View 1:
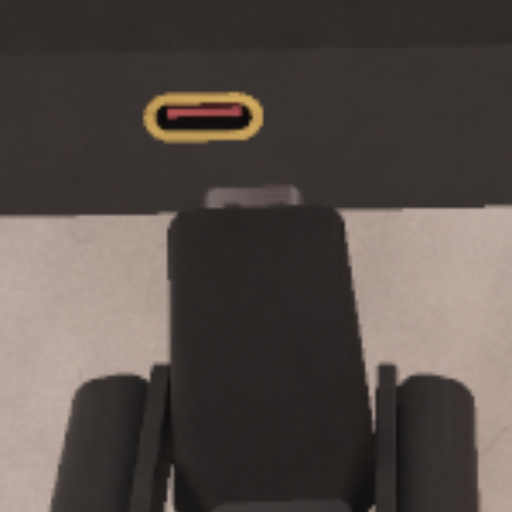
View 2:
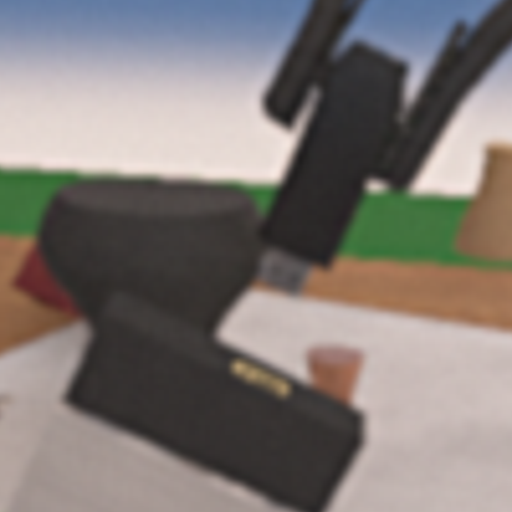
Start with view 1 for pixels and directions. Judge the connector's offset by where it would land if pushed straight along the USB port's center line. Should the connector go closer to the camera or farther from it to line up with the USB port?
Farther

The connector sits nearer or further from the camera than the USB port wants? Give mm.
Nearer, 1.6 mm.

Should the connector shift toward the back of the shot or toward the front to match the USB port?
Toward the back

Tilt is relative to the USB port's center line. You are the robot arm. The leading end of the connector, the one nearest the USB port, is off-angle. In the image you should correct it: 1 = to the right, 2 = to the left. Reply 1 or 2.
1

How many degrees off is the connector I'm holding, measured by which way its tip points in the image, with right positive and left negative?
-3°

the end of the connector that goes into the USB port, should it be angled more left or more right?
right

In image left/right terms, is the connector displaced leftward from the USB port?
No
